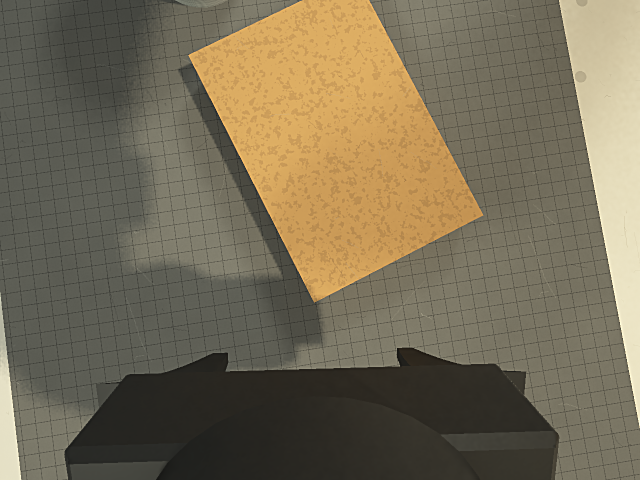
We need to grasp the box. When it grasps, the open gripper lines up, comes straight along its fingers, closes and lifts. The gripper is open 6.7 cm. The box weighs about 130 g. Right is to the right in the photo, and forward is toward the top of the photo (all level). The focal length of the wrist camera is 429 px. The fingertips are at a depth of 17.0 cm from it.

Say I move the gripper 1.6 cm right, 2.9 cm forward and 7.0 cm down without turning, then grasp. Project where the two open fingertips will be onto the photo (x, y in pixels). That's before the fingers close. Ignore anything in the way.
(281, 277) and (400, 274)

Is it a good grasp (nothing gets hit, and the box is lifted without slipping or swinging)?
No.
